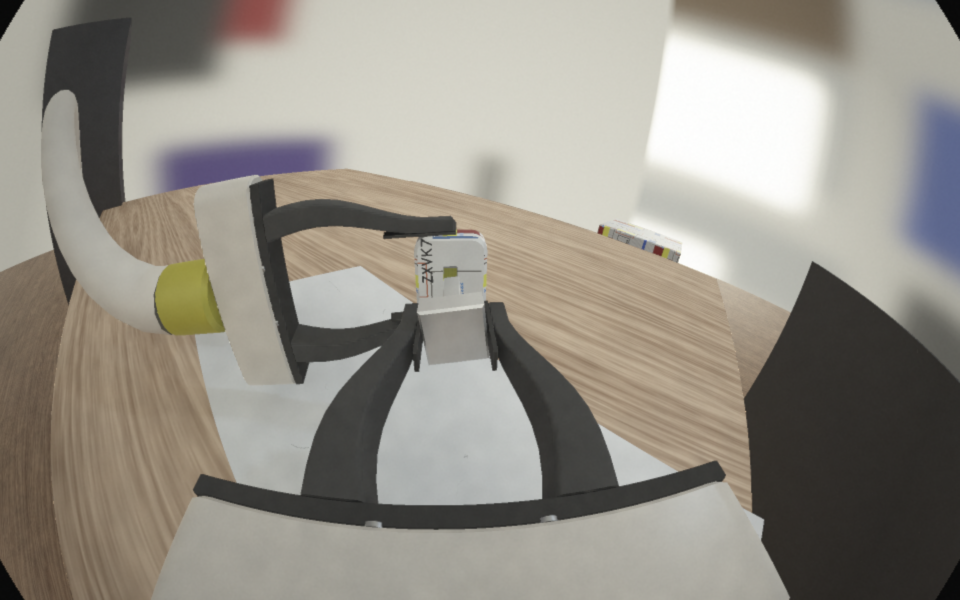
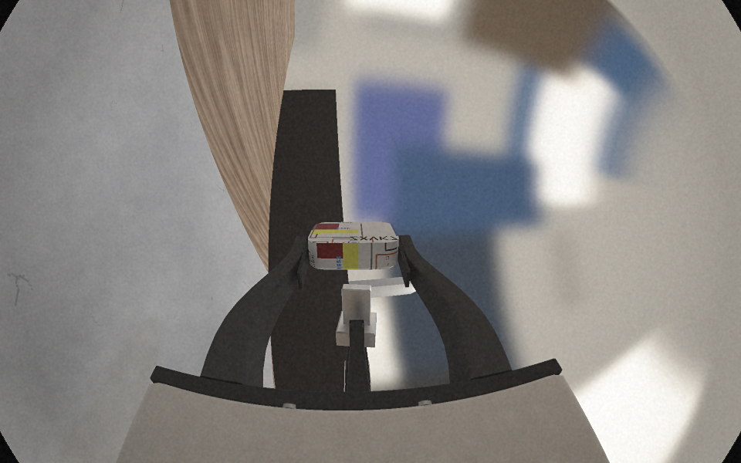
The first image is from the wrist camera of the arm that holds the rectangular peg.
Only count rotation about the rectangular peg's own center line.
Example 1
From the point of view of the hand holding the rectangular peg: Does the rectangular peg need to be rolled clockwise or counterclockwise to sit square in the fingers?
Clockwise
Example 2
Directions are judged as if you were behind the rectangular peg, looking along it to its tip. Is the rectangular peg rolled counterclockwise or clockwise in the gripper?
Counterclockwise
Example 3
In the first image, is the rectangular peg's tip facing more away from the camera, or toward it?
Away
